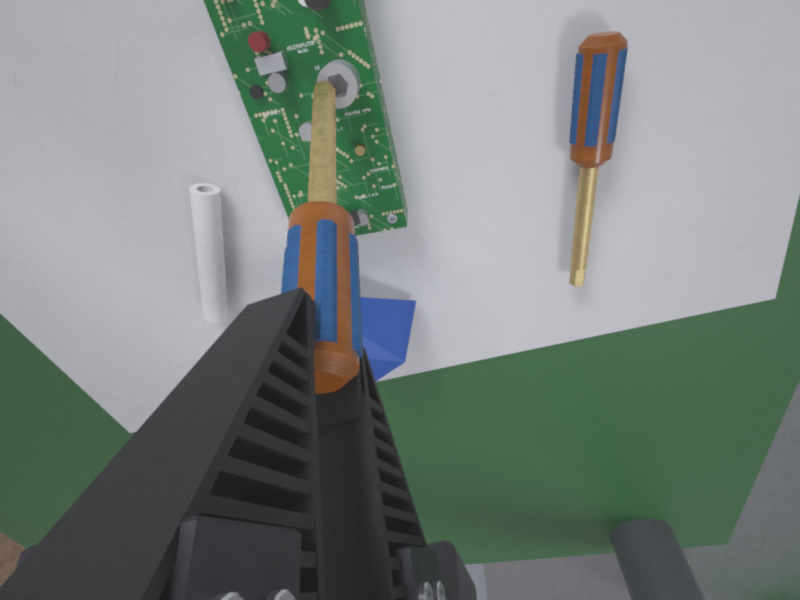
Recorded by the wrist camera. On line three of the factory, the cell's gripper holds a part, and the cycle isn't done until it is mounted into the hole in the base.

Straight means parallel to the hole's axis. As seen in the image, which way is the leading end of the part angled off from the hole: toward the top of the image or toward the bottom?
top

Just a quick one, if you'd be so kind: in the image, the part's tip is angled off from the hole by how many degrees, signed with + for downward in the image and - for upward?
-20°

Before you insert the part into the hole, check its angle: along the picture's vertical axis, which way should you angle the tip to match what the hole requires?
Down

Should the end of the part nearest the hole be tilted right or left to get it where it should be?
right

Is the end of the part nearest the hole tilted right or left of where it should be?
left

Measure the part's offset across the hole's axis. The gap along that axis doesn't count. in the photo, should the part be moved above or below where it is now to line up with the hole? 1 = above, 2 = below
1

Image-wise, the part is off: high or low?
Low

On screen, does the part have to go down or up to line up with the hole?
Up

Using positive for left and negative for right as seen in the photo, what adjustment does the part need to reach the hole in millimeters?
-4 mm

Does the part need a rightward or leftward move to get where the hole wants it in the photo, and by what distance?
Rightward, 4 mm

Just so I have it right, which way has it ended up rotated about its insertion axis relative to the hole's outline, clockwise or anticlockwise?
Clockwise
